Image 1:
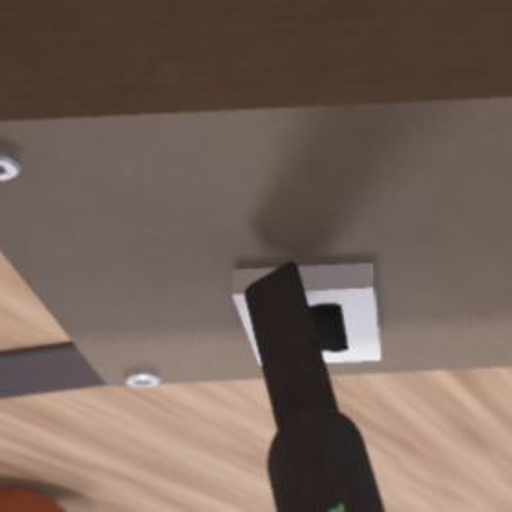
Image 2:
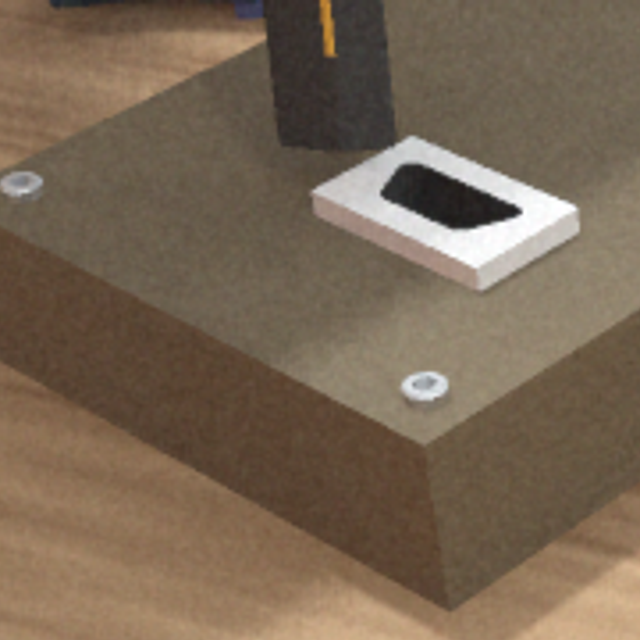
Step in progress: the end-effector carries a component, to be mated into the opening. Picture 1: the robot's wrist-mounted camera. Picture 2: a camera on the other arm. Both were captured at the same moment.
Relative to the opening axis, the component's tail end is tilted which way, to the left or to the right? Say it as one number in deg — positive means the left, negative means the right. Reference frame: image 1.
-13
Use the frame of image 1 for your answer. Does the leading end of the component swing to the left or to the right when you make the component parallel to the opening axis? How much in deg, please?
13° right
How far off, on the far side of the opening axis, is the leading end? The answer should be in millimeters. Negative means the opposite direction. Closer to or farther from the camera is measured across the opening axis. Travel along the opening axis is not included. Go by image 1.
-13
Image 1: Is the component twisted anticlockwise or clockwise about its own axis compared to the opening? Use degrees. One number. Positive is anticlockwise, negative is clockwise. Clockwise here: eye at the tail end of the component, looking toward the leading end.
0
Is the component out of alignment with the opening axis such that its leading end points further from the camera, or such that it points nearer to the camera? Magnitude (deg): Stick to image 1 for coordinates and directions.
15° further
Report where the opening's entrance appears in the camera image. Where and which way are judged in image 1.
(312, 329)
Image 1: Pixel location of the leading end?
(277, 309)
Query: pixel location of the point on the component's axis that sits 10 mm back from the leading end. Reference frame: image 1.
(301, 400)
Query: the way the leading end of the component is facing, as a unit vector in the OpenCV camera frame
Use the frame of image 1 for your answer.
[-0.29, -0.64, 0.71]
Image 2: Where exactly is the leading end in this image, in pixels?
(330, 146)
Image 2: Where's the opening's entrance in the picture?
(443, 199)
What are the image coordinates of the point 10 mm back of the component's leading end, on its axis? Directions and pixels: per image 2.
(319, 40)
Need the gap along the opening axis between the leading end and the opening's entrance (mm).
2
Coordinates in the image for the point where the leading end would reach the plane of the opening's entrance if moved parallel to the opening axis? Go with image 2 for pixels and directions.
(334, 167)
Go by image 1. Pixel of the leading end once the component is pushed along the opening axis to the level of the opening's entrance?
(277, 286)
